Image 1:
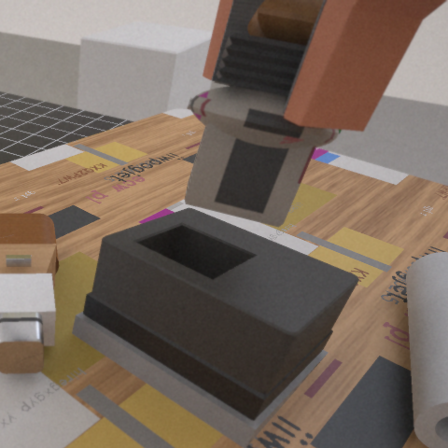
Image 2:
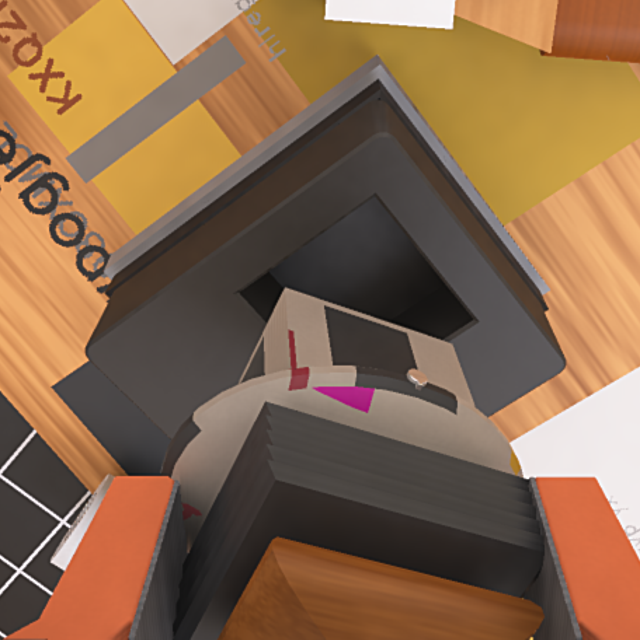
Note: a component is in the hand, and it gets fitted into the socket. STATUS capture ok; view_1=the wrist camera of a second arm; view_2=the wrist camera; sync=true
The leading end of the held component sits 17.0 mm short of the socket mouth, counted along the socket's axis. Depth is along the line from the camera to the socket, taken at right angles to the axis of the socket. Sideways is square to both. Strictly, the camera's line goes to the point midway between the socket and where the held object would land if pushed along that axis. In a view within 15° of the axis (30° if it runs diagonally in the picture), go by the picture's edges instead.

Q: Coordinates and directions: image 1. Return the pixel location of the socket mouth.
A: (195, 248)
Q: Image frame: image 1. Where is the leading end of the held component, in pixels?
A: (229, 205)
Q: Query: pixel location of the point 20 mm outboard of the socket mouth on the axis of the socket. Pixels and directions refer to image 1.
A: (214, 190)
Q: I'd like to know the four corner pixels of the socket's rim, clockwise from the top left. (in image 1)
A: (135, 241), (182, 223), (255, 254), (212, 278)
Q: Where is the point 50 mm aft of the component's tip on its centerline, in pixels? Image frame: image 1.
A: (297, 18)
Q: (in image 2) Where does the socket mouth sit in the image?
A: (357, 307)
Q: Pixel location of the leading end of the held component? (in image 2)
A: (331, 382)
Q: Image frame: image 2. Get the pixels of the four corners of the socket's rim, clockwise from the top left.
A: (238, 294), (374, 197), (474, 321), (341, 407)
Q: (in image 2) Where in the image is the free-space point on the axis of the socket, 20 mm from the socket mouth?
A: (360, 369)
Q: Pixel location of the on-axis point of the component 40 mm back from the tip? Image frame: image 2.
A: (361, 586)
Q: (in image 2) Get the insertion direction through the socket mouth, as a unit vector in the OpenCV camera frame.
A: [-0.01, -0.38, 0.92]
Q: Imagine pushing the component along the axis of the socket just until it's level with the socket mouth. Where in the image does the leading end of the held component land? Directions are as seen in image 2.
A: (332, 329)
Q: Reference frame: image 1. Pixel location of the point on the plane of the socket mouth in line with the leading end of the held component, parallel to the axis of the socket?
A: (212, 254)
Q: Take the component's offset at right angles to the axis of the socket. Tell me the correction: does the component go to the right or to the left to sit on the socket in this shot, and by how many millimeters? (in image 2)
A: To the right, 4.5 millimeters
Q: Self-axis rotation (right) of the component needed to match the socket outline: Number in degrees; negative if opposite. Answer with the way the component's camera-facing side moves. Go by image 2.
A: 28.2
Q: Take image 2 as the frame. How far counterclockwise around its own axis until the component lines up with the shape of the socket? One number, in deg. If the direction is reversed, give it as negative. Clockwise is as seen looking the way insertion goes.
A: -28.2
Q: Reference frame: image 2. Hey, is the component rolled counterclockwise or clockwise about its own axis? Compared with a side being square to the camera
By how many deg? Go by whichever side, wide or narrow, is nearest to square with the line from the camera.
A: Clockwise, 30.9 degrees
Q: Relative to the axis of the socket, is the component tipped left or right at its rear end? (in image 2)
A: Right
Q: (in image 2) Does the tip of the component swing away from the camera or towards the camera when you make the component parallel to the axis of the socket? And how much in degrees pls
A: Away, 4.2 degrees
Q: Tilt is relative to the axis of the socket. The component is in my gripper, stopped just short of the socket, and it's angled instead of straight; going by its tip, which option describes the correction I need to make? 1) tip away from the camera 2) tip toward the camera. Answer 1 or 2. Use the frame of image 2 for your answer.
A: 1
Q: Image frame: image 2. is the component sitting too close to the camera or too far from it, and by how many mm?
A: too far from the camera, 4.2 mm
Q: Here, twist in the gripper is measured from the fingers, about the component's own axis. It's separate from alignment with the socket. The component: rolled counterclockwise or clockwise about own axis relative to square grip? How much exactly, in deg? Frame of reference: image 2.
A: Clockwise, 25.0 degrees
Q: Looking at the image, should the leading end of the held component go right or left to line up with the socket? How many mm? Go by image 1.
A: Left, 5.9 mm
